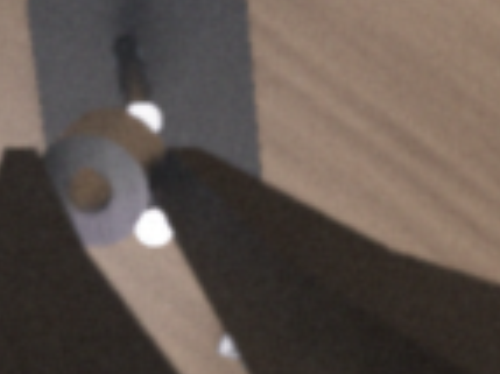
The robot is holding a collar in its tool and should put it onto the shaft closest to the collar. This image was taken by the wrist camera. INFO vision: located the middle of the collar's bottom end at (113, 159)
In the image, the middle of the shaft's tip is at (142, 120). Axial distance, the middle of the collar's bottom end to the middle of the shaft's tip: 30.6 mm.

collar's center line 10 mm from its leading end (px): (97, 179)
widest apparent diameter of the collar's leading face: 111 px
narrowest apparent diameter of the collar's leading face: 100 px
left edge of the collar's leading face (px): (61, 163)
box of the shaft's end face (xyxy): [124, 104, 159, 137]
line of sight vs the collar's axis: 23.2 deg
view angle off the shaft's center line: 16.6 deg
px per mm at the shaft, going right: 5.3
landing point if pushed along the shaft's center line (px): (107, 109)
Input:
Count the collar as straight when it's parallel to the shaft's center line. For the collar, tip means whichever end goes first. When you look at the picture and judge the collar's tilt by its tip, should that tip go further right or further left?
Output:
The tip should go further left.
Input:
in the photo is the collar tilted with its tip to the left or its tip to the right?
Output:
right
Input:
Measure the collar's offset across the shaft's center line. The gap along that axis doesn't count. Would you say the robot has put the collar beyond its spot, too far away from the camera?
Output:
No
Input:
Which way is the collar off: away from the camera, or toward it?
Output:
toward
